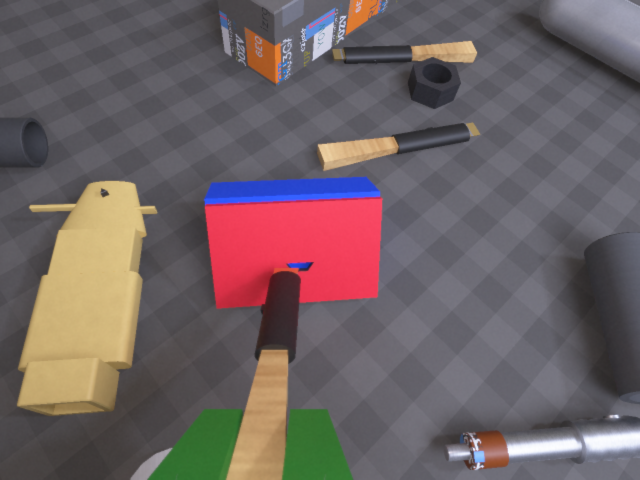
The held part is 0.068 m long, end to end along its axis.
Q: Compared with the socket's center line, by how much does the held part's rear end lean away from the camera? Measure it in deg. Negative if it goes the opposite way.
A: 3
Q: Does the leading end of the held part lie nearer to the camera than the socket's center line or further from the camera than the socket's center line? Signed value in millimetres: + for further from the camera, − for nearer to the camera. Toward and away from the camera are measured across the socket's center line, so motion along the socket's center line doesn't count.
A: -1
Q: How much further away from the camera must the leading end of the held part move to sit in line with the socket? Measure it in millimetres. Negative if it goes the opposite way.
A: 1
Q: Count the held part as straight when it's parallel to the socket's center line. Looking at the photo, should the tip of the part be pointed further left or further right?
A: It should be pointed further left.
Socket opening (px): (300, 267)
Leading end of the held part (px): (286, 270)
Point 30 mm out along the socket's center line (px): (310, 321)
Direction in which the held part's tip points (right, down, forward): [0.00, -0.44, 0.90]
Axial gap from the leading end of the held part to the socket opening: 3 mm
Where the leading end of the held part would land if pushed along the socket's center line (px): (286, 266)
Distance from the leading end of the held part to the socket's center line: 4 mm
